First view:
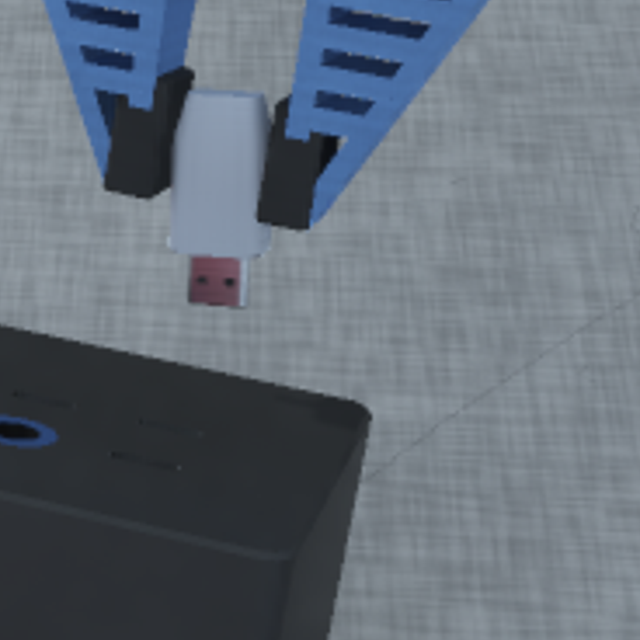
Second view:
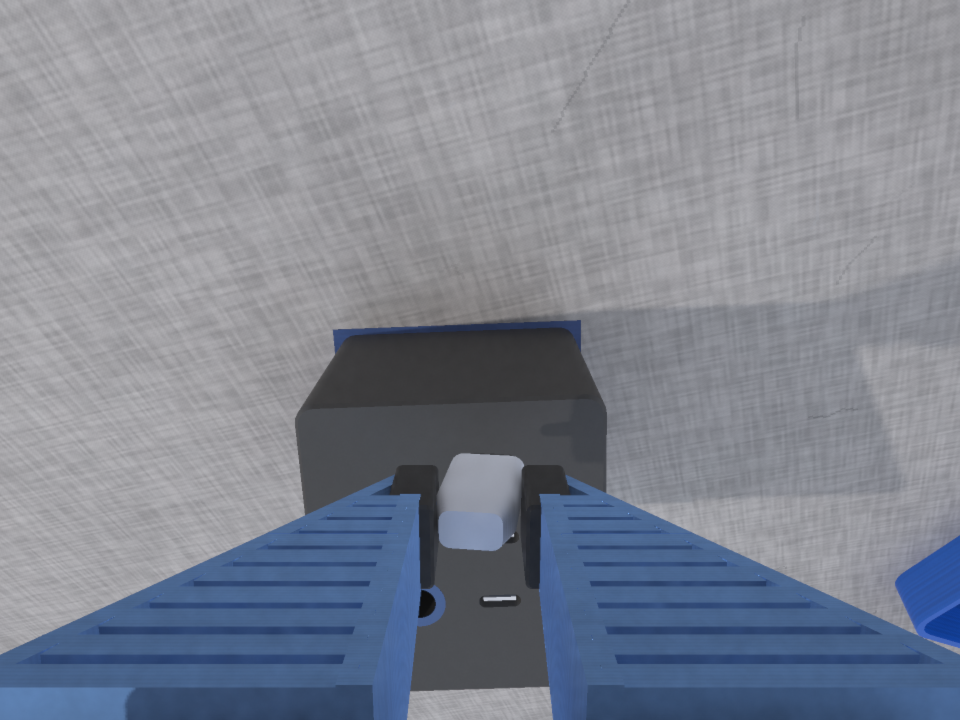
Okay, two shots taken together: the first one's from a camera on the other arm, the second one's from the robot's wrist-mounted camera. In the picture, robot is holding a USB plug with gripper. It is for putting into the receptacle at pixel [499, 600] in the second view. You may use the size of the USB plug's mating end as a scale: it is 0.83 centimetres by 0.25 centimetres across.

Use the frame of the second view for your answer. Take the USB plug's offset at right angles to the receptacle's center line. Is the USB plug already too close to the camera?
Yes
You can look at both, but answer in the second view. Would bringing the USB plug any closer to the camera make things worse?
Yes
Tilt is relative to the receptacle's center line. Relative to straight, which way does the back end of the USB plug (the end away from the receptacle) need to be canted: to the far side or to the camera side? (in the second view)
Far side
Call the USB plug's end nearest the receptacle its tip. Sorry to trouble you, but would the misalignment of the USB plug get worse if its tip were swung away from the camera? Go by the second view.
Yes
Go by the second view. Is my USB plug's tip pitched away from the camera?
Yes.
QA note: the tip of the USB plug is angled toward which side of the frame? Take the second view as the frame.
Right
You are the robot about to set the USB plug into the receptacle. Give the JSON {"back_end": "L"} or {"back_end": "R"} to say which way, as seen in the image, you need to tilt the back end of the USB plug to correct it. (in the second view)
{"back_end": "R"}
